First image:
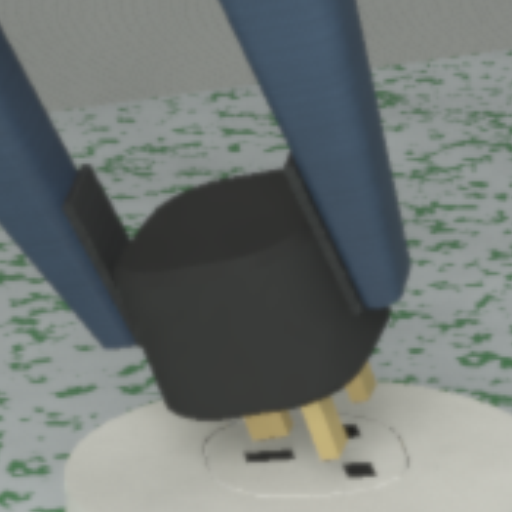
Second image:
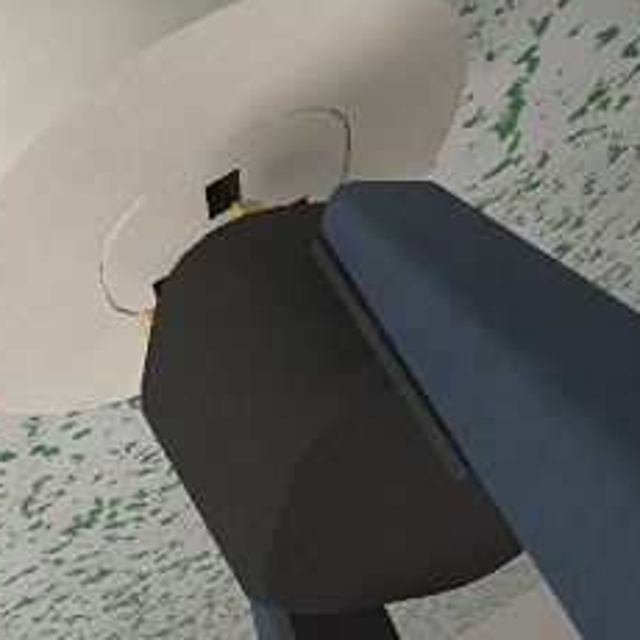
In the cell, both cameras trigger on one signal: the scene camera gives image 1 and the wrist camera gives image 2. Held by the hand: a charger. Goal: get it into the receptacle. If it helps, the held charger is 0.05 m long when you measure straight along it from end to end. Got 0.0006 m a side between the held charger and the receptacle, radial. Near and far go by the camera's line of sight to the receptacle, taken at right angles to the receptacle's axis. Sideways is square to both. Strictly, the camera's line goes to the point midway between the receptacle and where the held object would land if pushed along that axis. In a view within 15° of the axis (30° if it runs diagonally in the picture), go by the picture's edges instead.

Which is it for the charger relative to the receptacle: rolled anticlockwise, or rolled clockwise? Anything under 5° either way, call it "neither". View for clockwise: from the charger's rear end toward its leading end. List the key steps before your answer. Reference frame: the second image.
Across its leading end, its midline runs from (147, 269) to (311, 250)
Matched to the receptacle, that would run from (150, 299) to (311, 219)
So it's rolled about 25° clockwise
Answer: Clockwise

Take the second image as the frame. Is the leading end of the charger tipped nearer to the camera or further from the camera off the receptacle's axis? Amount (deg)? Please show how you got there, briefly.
If it were straight, the charger would be seen about 64° from end-on
It's seen about 46° from end-on
Its rear end leans 64 - 46 = 18° nearer to the camera, so its leading end points further from the camera
Answer: 18° further

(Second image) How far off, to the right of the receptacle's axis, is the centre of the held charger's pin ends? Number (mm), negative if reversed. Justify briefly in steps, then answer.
Leading end at (230, 259), receptacle at (226, 219)
Gap along the axis ≈ 6.7 mm
Pushed straight in, it lands at (207, 230)
Its miss has a component of 22.4 px to the left
Scale that way ≈ 6.24 px/mm
Offset = 22.4 / 6.24 = 3.6 mm
Answer: -3.6
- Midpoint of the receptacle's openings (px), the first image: (306, 453)
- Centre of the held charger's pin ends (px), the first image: (307, 429)
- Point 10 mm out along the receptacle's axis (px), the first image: (305, 408)
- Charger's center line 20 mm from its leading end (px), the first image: (275, 346)
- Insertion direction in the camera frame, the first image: [-0.04, 0.95, 0.31]
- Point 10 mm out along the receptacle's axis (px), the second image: (263, 263)
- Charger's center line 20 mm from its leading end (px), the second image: (296, 338)
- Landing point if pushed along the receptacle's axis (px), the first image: (308, 460)

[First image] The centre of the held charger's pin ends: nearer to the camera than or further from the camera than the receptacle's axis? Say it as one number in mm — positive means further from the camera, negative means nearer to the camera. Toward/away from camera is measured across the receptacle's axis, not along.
-3.7

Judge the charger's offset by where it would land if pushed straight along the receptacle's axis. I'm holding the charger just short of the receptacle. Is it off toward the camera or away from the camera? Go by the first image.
It's off toward the camera.
